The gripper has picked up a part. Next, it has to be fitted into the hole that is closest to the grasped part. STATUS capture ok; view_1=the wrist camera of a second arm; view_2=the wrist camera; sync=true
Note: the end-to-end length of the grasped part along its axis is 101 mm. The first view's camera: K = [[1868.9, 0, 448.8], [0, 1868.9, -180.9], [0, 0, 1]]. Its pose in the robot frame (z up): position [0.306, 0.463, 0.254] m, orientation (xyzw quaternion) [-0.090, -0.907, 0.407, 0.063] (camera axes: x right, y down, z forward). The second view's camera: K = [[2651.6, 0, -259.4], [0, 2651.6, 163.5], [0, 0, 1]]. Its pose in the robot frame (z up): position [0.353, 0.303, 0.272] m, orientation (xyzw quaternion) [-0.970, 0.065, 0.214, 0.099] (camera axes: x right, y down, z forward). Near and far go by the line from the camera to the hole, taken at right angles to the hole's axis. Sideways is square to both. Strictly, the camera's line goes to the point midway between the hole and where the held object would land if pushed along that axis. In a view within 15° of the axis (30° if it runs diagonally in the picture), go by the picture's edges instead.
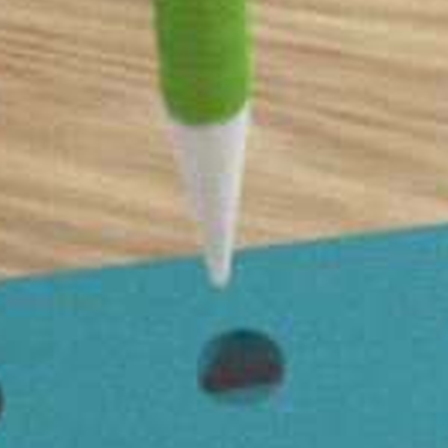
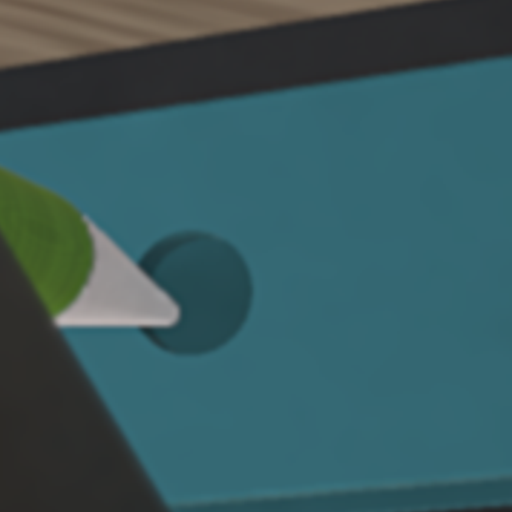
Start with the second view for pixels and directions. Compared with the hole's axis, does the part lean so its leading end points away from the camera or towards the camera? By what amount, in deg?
0°
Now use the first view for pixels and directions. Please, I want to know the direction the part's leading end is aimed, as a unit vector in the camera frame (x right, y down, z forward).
[-0.04, 0.75, 0.66]
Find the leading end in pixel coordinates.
[219, 278]
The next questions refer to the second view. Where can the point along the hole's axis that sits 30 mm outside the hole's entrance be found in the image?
[77, 243]
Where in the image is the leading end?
[167, 313]
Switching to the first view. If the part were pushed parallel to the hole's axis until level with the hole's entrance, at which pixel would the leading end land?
[224, 343]
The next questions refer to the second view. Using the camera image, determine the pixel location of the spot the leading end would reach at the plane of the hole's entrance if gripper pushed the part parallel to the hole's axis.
[213, 331]
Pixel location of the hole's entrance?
[190, 292]
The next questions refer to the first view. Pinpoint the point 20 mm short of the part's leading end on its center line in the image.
[211, 170]
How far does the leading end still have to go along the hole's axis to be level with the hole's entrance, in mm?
13.4 mm
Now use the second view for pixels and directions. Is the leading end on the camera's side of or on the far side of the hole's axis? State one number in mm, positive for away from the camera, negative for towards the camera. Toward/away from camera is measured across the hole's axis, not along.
-3.1
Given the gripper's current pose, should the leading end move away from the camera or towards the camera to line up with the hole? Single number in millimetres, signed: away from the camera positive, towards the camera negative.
3.1
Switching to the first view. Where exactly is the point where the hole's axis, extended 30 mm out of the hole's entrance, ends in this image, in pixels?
[231, 213]
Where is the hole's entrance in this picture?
[240, 366]
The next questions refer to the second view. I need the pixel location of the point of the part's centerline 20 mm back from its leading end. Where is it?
[88, 281]
